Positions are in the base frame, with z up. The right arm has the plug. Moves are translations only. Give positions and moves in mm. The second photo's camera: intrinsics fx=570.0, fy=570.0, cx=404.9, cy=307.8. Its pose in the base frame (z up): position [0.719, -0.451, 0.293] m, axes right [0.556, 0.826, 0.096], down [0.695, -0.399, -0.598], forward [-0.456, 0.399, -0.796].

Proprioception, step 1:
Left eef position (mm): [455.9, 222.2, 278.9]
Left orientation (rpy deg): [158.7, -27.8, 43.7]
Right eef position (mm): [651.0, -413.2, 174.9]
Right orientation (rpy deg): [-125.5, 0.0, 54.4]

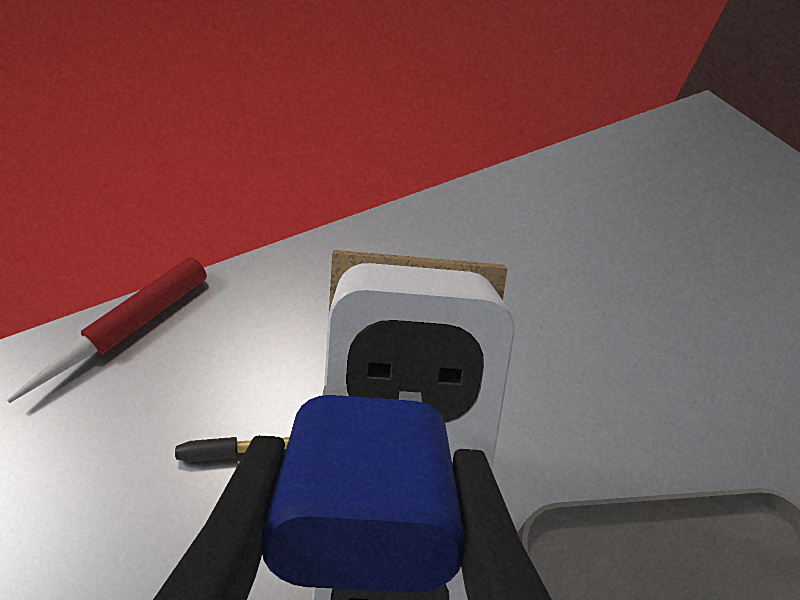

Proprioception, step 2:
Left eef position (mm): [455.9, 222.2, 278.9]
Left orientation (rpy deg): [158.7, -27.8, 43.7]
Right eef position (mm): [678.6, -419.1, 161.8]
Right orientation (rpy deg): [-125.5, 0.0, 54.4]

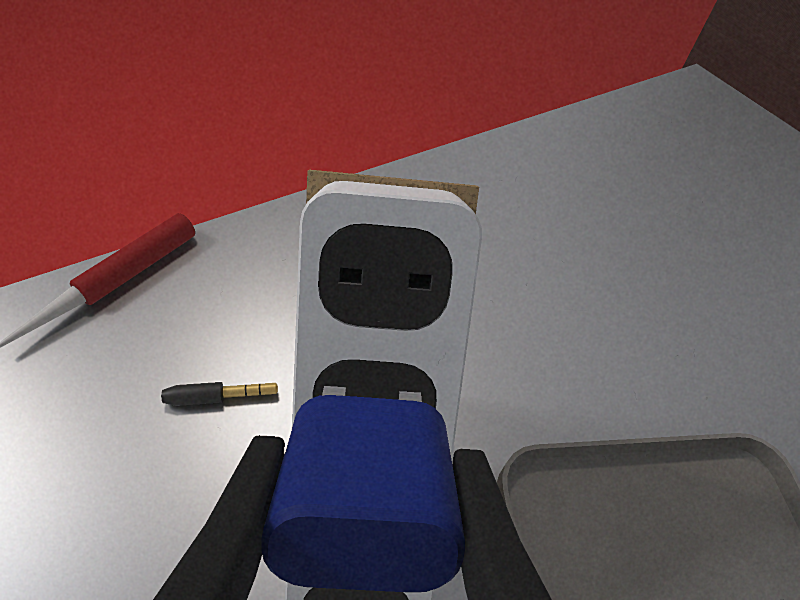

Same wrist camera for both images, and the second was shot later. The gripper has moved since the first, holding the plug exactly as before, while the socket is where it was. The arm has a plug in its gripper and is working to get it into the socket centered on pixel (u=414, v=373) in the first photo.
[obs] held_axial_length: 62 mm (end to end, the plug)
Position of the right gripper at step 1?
[651.0, -413.2, 174.9]

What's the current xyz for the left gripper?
[455.9, 222.2, 278.9]
